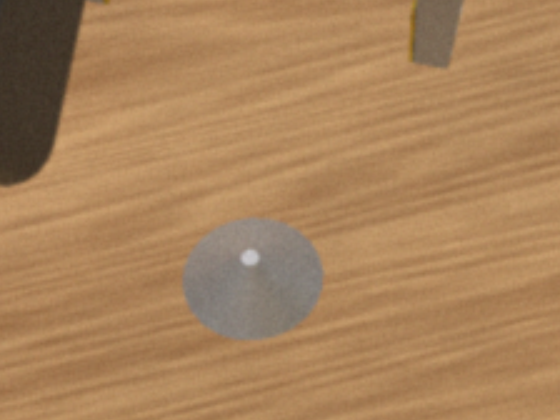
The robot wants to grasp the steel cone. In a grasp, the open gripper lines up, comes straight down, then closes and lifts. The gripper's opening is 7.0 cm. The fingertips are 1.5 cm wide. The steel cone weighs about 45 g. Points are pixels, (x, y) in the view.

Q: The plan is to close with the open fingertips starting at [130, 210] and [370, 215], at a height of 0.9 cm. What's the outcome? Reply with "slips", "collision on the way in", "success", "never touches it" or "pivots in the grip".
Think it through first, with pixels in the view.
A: Way in: clear.
Between the pads: nothing. They close 0.2 cm short of it.
Answer: never touches it
